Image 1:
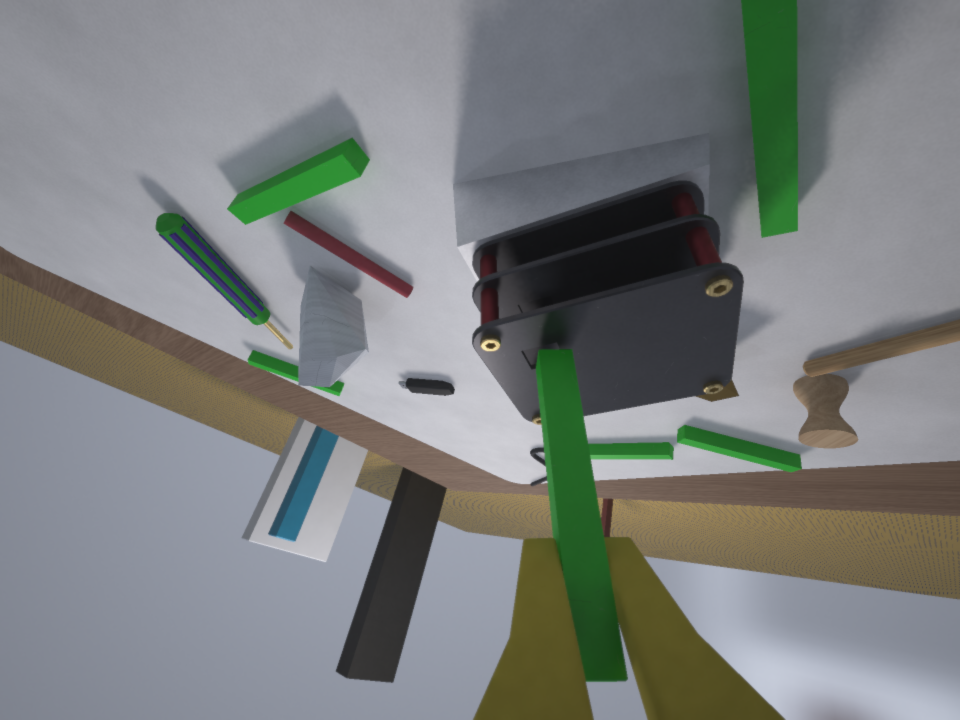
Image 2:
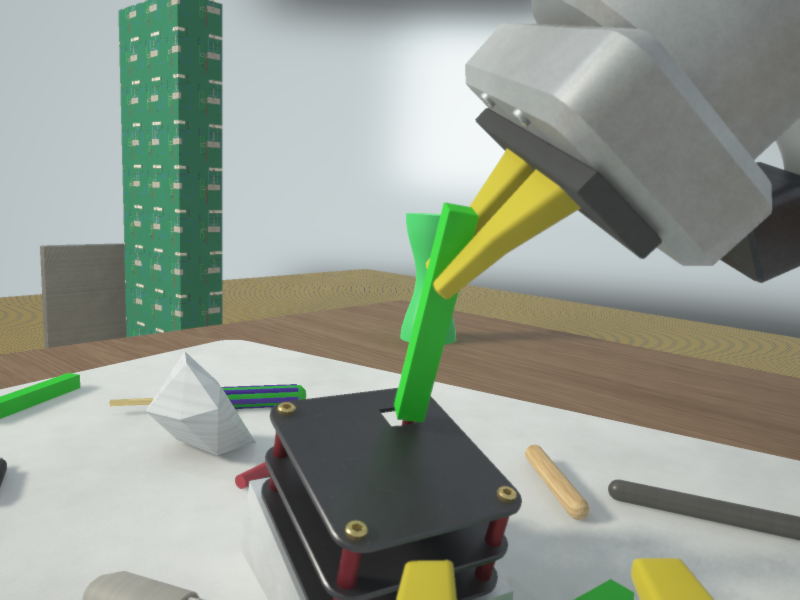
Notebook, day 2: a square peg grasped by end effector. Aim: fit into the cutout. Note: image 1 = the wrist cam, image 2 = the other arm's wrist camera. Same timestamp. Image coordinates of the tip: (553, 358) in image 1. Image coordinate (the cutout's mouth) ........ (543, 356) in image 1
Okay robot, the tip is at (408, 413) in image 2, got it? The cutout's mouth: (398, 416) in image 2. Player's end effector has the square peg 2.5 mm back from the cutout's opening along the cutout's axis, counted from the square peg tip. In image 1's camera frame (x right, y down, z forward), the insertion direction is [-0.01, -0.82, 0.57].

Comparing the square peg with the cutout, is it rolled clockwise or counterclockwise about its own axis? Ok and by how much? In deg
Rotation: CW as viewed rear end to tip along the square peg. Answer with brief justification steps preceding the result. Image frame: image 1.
Across its tip, its midline runs from (537, 358) to (569, 358)
Matched to the cutout, that would run from (537, 362) to (569, 354)
So it's rolled about 21° clockwise
Answer: 21 degrees clockwise
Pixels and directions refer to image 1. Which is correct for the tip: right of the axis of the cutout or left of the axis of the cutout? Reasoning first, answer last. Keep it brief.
Tip at (553, 358), cutout at (543, 356)
Gap along the axis ≈ 2.5 mm
Pushed straight in, it lands at (552, 350)
Its miss has a component of 9.4 px right
Scale that way ≈ 3.74 px/mm
Offset = 9.4 / 3.74 = 2.5 mm
Answer: Right
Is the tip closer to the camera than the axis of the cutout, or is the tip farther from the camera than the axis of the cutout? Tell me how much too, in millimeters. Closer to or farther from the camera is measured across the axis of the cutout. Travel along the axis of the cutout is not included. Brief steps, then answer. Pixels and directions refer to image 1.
Image 1: tip at (553, 358), cutout at (543, 356)
Image 2: tip at (408, 413), cutout at (398, 416)
Let g be the gap along the axis, d the offset away from image 1's camera, and s the offset to the right in image 1
s ≈ 2.5 mm
In image 1 it looks 0.8 mm out along the axis: 0.82 g + 0.57 d - 0.01 s = 0.8
In image 2 it looks 3.0 mm across the axis (right is positive): -0.92 d + 0.39 s = 3.0
Solving: g = 2.5 mm, d = -2.2 mm
Answer: 2.2 mm closer
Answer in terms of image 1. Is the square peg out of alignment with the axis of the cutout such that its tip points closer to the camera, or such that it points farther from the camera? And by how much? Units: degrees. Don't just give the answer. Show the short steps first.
If it were straight, the square peg would be seen about 56° from end-on
It's seen about 54° from end-on
Its rear end leans 56 - 54 = 2° closer to the camera, so its tip points farther from the camera
Answer: 2 degrees farther
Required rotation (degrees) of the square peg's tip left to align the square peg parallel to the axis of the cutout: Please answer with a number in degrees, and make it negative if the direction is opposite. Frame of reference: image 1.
0
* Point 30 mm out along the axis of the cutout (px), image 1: (555, 461)
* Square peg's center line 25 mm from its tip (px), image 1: (564, 445)
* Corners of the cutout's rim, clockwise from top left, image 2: (378, 409), (404, 405), (418, 422), (391, 426)
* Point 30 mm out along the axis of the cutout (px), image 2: (415, 334)
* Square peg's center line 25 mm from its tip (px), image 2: (425, 345)
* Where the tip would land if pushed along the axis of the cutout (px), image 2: (407, 420)
